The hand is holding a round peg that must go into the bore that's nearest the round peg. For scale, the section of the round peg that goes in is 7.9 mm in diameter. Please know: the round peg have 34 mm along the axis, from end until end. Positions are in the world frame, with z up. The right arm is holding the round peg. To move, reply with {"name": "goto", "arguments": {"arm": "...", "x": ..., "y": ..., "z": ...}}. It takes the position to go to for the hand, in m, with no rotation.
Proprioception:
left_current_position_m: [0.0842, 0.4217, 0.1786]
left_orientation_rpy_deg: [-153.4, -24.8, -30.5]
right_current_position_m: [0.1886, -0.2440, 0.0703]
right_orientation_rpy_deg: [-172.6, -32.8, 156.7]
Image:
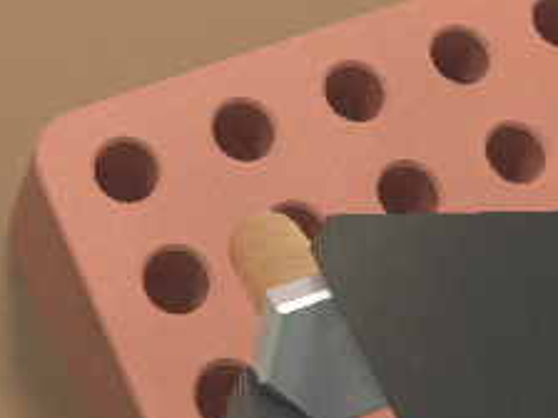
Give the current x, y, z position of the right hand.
[0.1886, -0.2440, 0.0703]

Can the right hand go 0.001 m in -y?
{"name": "goto", "arguments": {"arm": "right", "x": 0.1886, "y": -0.2450, "z": 0.0703}}
